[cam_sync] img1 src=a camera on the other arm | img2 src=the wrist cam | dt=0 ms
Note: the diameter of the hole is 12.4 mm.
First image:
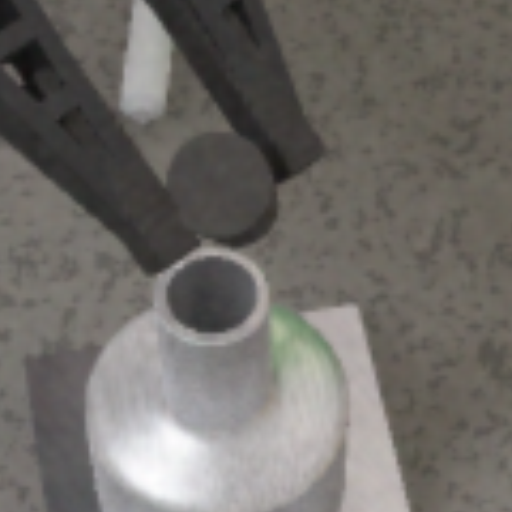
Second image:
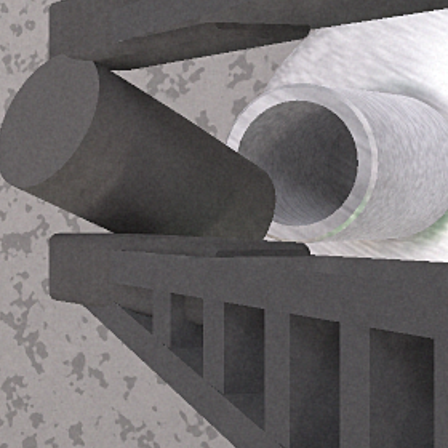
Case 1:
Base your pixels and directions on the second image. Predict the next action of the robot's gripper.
Tilt the gripped part's tail end 23° toward the bottom of the picture and 20° toward the viewer, pivoting on its tip. Shift the gripped part 0.52 cm toward the top of the picture and 0.05 cm away from the viewer. Then guide it straight in.
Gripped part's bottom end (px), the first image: [237, 205]
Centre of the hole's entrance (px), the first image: [212, 294]
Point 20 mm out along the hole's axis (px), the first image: [207, 207]
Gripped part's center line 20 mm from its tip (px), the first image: [220, 186]
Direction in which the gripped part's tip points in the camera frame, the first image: [0.03, 0.03, 1.00]
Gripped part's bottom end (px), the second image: [228, 218]
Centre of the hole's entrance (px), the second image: [295, 163]
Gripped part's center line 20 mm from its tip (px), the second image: [64, 129]
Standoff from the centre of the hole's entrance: 1.50 cm
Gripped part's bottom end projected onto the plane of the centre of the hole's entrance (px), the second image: [299, 216]
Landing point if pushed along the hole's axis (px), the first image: [239, 270]
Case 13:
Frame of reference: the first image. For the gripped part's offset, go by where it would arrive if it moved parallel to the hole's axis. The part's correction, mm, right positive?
-3.7 mm
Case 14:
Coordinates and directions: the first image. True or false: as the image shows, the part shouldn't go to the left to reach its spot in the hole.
False
